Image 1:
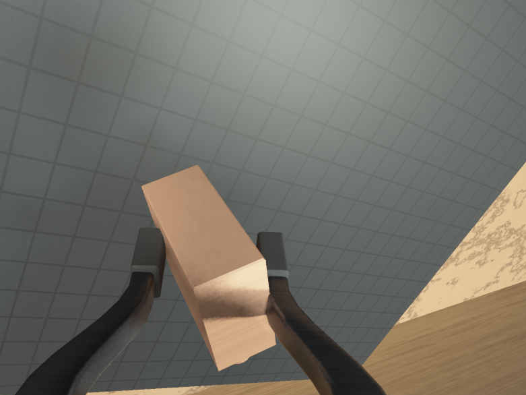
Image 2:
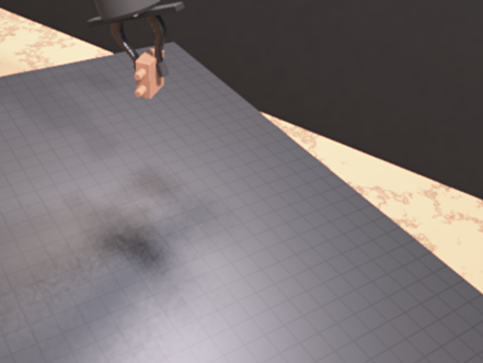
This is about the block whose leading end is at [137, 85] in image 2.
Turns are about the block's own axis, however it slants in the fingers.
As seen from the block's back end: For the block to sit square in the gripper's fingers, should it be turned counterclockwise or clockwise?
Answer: Clockwise
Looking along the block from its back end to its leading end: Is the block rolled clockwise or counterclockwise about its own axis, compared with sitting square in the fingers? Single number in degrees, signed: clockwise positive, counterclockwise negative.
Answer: -24
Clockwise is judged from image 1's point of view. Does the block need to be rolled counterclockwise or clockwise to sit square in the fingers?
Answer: Clockwise
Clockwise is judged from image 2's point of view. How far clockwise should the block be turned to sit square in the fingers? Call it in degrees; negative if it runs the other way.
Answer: -24
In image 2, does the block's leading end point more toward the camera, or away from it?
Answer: Toward
